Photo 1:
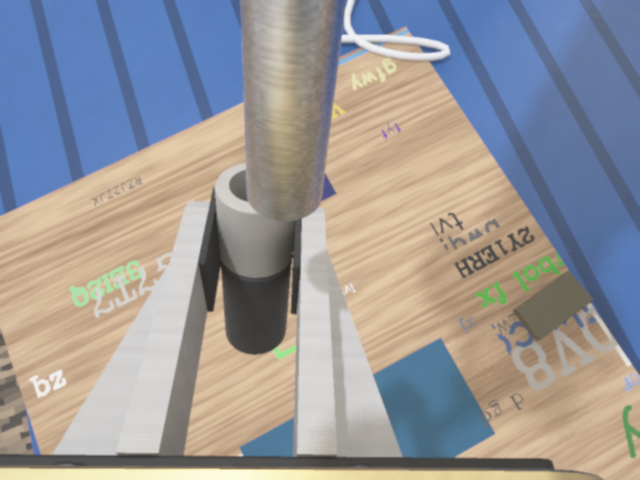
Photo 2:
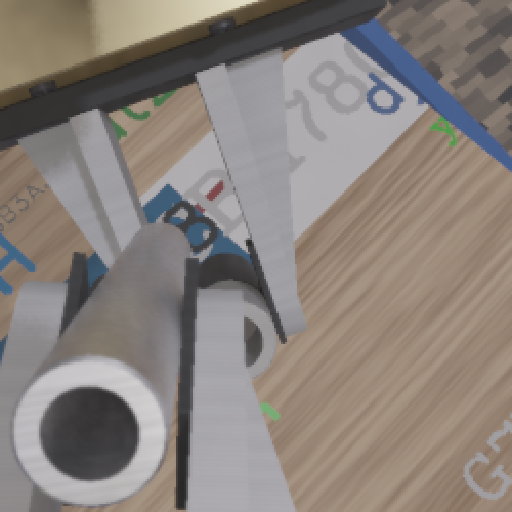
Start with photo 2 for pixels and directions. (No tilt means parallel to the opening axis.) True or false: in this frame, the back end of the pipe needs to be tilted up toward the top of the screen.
False

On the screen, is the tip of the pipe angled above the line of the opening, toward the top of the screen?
No

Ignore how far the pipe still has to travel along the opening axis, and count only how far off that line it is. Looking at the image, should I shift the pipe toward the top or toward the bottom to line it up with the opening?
Shift it toward the bottom of the image.

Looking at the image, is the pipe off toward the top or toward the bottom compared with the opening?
It's off toward the top of the image.

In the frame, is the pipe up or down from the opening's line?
It's up from the line in the frame.

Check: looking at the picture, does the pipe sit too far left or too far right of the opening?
Too far left

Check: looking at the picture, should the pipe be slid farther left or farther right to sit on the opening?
Farther right

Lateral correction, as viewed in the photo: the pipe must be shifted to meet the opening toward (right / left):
Right
